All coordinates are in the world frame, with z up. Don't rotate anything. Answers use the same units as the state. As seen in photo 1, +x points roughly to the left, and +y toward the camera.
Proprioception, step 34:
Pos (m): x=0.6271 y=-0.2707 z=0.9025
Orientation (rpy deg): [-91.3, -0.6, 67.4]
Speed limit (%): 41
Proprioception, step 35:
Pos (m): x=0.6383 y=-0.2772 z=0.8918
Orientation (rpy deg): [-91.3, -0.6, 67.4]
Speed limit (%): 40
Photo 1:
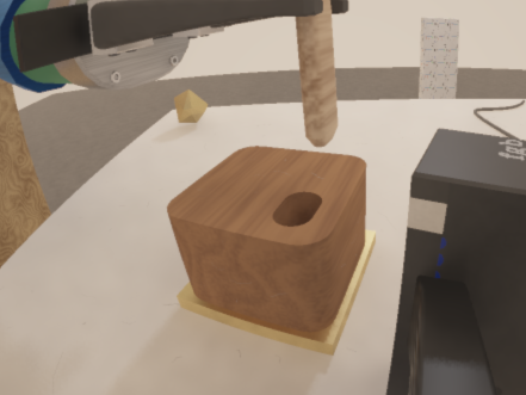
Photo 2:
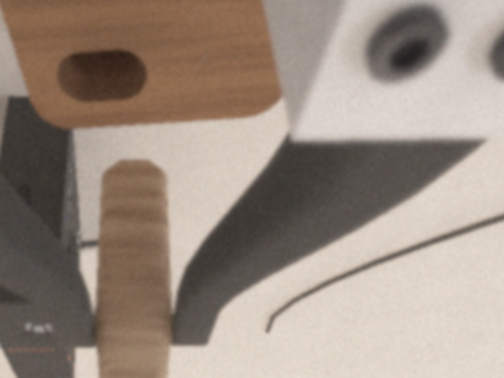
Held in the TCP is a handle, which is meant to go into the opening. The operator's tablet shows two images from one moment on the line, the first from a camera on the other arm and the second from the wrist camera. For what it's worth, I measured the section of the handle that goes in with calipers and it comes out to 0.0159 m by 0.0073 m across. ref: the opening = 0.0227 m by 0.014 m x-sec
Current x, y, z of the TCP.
x=0.6383 y=-0.2772 z=0.8918
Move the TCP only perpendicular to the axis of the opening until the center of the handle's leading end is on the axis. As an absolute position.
x=0.6480 y=-0.2726 z=0.8918
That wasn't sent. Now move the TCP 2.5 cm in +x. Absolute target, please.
x=0.6633 y=-0.2772 z=0.8918
